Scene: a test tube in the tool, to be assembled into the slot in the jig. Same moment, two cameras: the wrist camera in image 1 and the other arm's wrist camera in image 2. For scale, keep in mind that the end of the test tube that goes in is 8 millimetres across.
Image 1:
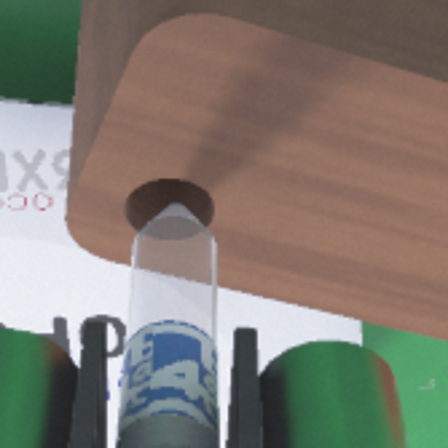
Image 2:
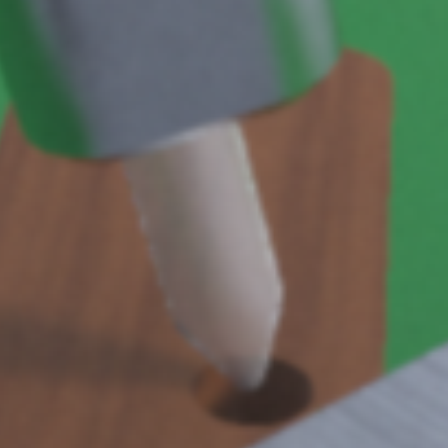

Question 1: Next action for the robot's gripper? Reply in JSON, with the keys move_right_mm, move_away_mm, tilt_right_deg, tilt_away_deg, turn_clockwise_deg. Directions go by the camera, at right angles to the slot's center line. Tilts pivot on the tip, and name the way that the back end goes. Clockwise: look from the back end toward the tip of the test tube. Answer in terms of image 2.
{"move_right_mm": 0.4, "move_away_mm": -0.6, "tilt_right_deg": 14, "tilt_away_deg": 5, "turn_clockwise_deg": 0}

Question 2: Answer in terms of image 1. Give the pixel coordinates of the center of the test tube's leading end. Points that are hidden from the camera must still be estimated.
[176, 212]

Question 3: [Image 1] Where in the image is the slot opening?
[169, 210]

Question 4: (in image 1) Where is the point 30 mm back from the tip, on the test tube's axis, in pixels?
[169, 405]

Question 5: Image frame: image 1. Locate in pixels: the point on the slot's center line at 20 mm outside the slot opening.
[168, 370]

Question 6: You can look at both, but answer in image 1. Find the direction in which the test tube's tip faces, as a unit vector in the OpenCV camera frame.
[-0.02, -0.59, 0.80]

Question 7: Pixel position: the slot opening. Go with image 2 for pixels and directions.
[253, 389]

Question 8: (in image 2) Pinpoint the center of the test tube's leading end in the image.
[248, 380]

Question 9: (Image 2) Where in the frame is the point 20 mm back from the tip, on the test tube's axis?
[183, 156]

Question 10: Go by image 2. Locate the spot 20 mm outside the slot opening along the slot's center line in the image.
[262, 146]

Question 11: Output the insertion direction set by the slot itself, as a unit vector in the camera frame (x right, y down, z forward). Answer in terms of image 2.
[-0.05, 0.78, 0.62]

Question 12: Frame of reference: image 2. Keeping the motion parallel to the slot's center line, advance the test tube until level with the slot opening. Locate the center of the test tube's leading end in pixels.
[248, 385]

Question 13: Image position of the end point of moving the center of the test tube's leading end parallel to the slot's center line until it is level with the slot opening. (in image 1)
[176, 209]

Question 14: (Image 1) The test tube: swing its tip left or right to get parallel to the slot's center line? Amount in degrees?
Left, 1°
